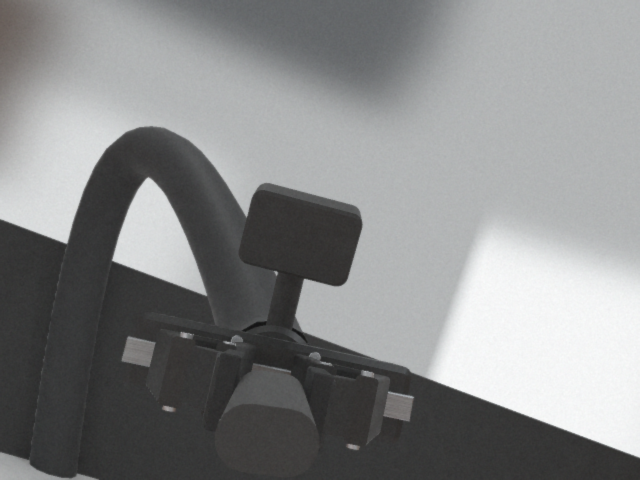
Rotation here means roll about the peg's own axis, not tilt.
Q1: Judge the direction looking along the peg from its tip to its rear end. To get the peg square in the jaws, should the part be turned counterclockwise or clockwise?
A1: Clockwise

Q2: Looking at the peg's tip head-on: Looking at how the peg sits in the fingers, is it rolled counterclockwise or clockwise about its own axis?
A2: Counterclockwise

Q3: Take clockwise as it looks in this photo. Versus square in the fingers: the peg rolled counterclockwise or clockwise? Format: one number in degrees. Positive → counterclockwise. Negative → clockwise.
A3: +4
